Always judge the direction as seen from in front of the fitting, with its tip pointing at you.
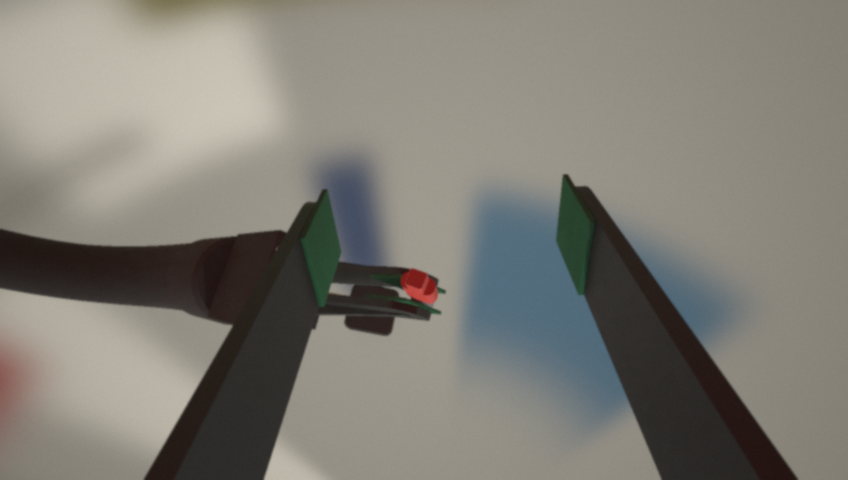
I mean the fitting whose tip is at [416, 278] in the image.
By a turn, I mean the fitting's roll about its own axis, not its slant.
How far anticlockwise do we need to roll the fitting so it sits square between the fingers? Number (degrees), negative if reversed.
7.6
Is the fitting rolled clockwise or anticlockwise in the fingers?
Clockwise
